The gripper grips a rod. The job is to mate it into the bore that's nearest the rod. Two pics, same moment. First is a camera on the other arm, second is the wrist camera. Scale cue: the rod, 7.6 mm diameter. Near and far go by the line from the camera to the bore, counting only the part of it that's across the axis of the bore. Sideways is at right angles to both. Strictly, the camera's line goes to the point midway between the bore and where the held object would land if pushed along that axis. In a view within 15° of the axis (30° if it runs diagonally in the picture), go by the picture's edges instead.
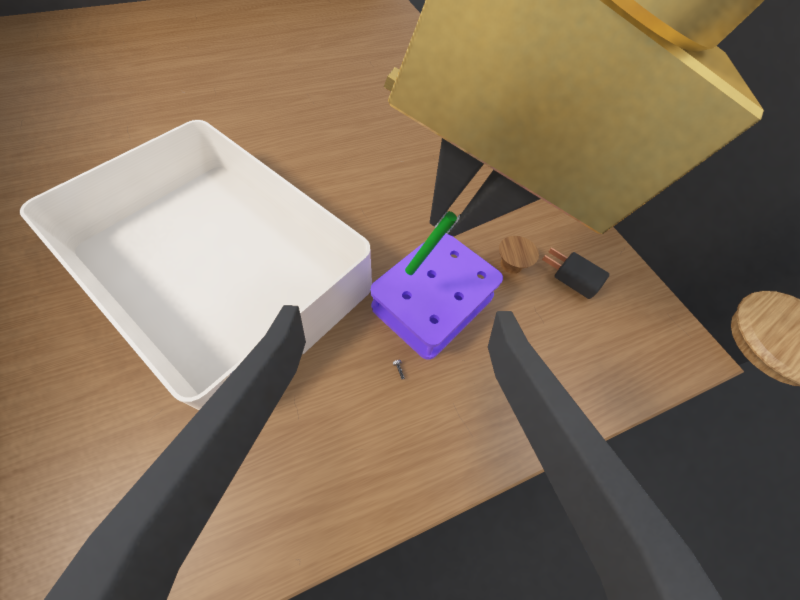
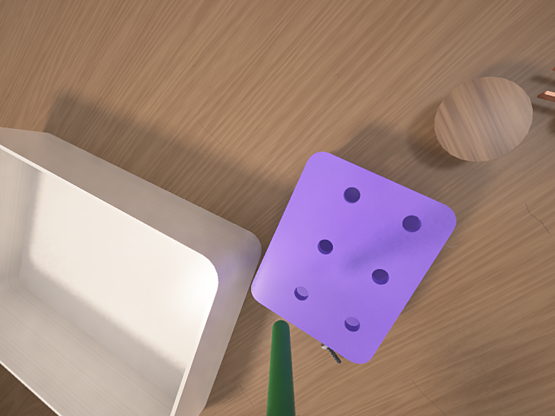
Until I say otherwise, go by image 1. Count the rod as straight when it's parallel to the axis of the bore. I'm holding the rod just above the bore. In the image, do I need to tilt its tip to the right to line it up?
Yes
